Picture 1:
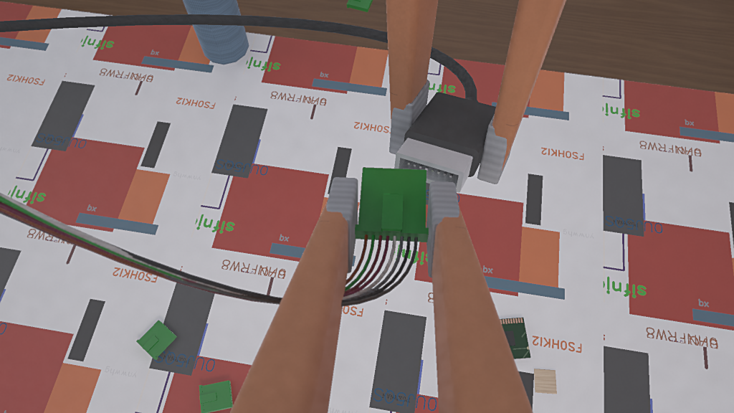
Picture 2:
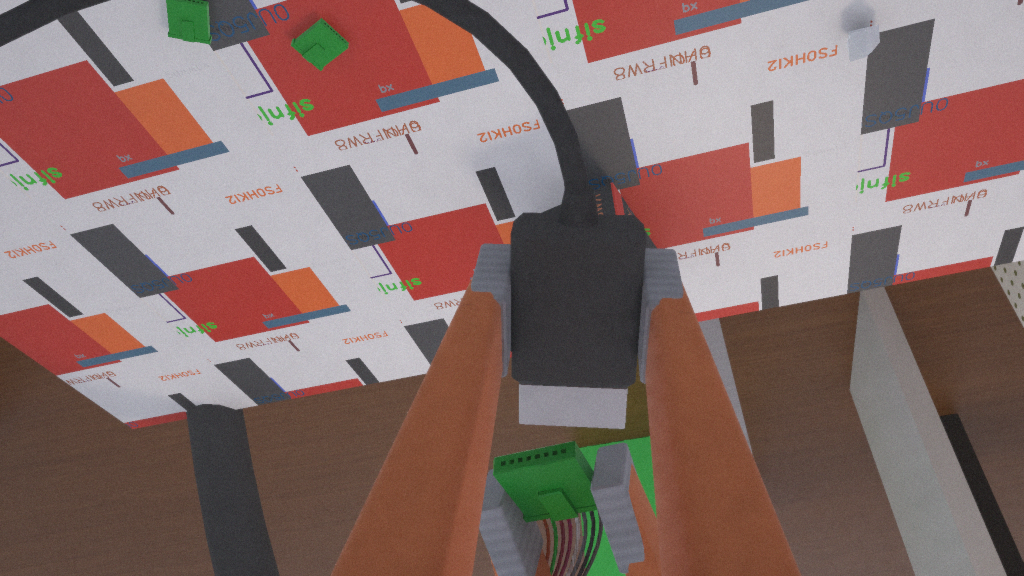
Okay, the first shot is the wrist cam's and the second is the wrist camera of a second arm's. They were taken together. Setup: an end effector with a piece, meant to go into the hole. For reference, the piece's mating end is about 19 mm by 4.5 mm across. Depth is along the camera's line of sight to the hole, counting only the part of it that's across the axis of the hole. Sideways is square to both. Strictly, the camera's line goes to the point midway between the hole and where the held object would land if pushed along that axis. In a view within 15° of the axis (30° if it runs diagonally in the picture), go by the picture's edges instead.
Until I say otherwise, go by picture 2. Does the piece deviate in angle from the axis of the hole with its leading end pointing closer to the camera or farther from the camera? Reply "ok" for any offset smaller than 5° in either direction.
Closer

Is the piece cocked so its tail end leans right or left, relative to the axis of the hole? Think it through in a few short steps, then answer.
Leading end at [533, 457]
20 mm back along its center line: [563, 501]
If it were straight, that would be at [532, 527]
The difference has a component of 30.7 px right
At about 4.33 px/mm, that's 30.7 / 4.33 = 7.1 mm
Its tail end leans asin(7.1 / 20) = 21° that way, so its leading end points left
Answer: Right

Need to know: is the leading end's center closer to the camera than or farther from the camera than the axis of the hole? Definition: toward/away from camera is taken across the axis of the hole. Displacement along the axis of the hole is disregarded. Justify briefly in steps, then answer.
Picture 2: leading end at [533, 457], hole at [571, 415]
Picture 1: leading end at [394, 172], hole at [427, 172]
Let g be the gap along the axis, d the offset away from picture 2's camera, and s the offset to the right in picture 2
s ≈ -8.2 mm
In picture 2 it looks 9.3 mm out along the axis: 0.82 g - 0.57 d - 0.02 s = 9.3
In picture 1 it looks 5.2 mm out along the axis: 0.61 g + 0.76 d - 0.23 s = 5.2
Solving: g = 9.1 mm, d = -2.9 mm
Answer: Closer

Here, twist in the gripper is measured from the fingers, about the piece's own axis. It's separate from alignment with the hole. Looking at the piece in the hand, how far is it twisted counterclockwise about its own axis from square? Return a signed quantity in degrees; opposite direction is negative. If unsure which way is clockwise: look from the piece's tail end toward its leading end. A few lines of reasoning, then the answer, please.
Across its leading end, its midline runs from [492, 465] to [574, 448]
Square in the fingers, that would run from [492, 465] to [574, 448]
So it's rolled about 0°
Answer: 0

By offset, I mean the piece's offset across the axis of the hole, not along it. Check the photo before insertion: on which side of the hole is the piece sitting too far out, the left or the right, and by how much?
The left, 8.2 mm

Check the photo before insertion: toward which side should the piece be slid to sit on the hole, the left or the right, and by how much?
The right, 8.2 mm
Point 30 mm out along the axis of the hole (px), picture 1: [392, 229]
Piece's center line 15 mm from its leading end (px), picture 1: [392, 214]
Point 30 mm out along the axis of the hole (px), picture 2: [568, 522]
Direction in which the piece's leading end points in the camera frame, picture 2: [-0.38, -0.66, -0.65]
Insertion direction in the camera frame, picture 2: [-0.01, -0.90, -0.44]
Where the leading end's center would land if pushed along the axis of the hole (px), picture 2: [533, 422]
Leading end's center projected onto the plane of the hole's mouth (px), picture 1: [405, 157]
